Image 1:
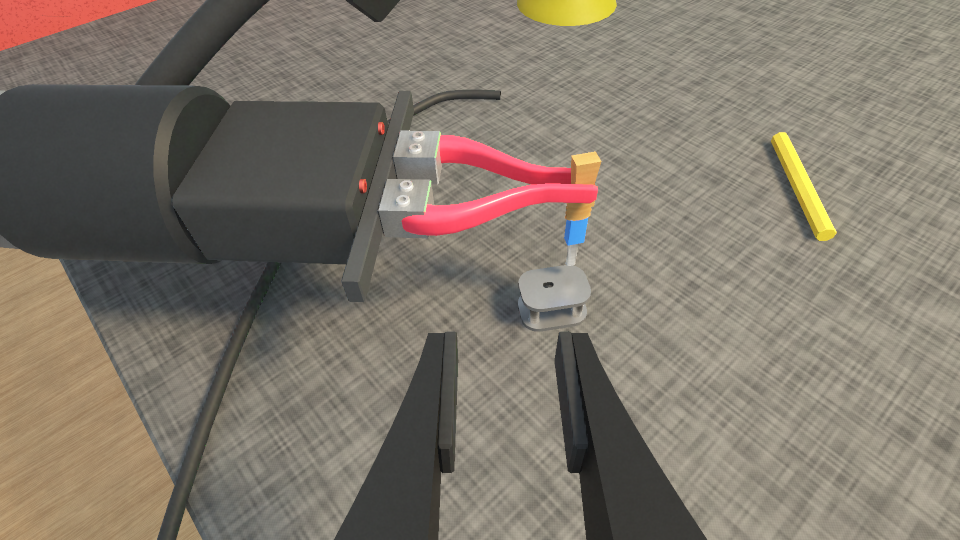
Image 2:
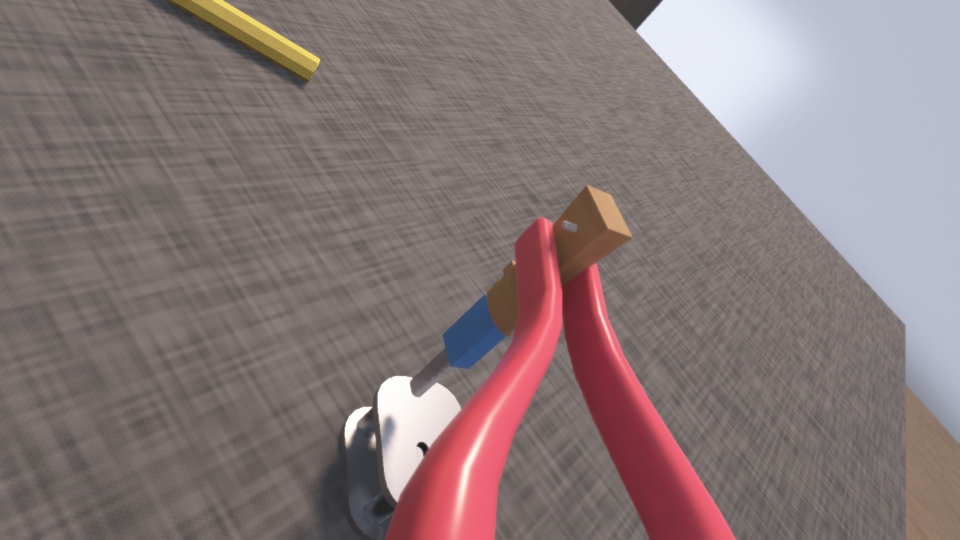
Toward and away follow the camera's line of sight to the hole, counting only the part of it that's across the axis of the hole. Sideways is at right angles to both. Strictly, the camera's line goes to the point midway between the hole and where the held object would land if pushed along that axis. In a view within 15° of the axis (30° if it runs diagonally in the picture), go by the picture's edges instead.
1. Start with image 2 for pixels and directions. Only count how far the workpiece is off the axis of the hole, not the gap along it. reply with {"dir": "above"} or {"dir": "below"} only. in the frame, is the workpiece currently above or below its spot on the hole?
{"dir": "above"}
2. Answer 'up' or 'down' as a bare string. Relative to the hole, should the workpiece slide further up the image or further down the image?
down
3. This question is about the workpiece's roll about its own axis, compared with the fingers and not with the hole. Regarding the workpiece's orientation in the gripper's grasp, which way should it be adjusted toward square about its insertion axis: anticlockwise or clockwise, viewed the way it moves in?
Clockwise
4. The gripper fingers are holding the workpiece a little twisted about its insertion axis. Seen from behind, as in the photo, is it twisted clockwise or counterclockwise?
Counterclockwise
